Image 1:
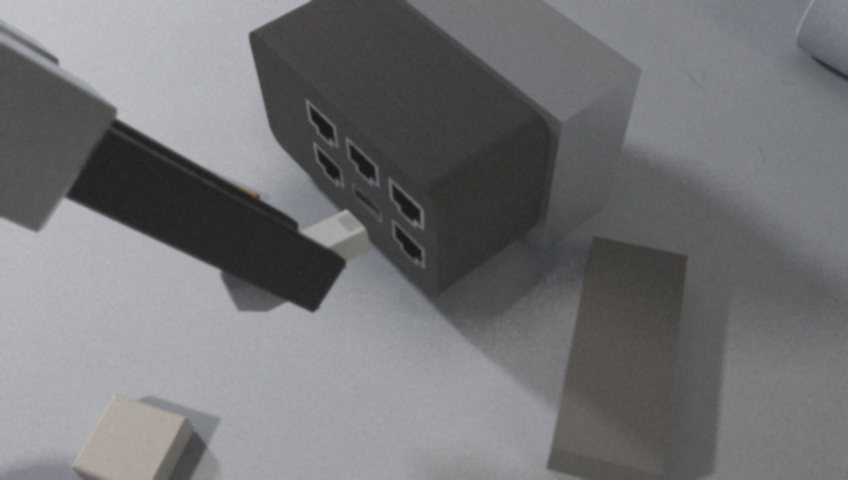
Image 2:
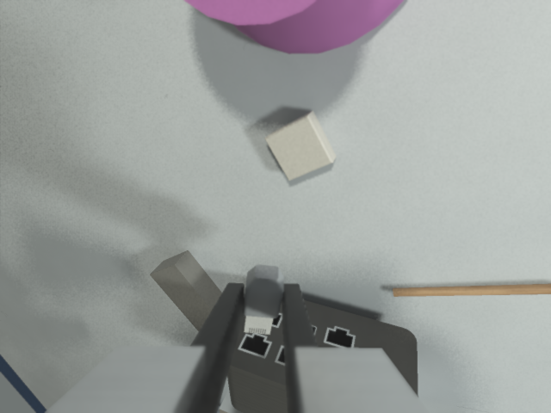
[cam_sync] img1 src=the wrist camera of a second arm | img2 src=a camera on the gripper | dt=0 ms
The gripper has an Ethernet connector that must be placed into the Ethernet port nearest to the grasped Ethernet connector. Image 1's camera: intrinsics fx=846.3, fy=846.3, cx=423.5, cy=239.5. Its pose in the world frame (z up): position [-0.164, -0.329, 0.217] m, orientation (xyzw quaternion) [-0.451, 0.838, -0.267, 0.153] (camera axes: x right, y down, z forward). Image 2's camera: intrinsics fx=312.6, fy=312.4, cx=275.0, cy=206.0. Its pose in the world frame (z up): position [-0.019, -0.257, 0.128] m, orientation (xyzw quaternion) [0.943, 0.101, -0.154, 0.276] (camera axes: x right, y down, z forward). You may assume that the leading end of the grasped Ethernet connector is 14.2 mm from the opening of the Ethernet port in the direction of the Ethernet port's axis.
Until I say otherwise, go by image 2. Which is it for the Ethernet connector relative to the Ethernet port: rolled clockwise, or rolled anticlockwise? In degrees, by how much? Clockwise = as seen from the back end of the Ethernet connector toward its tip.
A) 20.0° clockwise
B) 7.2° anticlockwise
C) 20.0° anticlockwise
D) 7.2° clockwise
C
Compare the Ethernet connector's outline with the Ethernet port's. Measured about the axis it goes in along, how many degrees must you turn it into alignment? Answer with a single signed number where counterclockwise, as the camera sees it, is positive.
-20.0 degrees
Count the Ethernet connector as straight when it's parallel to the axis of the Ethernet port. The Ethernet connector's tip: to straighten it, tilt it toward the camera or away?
Toward, by 3.7°.
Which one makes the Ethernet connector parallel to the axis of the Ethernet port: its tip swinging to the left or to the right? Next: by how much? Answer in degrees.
Right, 7.6°
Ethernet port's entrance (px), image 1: (406, 204)
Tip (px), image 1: (359, 229)
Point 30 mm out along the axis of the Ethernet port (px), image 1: (312, 265)
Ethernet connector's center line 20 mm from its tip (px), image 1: (289, 263)
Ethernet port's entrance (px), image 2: (255, 345)
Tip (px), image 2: (257, 327)
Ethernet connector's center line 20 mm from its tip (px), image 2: (262, 298)
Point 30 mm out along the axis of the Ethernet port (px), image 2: (252, 303)
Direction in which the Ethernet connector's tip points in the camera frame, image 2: [-0.14, 0.82, 0.56]
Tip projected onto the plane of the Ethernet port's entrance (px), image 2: (258, 346)
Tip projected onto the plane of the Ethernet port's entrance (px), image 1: (402, 201)
